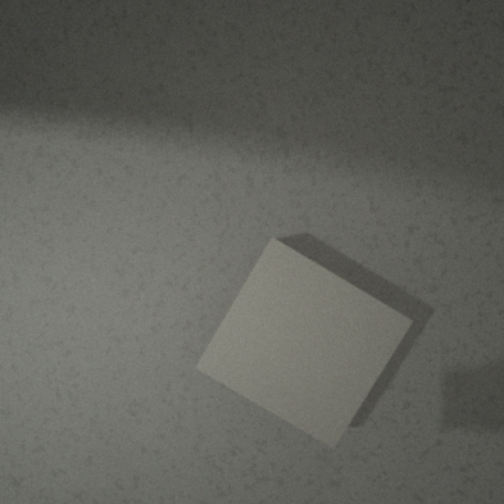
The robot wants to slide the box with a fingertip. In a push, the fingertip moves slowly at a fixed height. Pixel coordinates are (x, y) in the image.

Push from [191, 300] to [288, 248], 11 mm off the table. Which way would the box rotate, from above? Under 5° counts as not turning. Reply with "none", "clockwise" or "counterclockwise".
clockwise
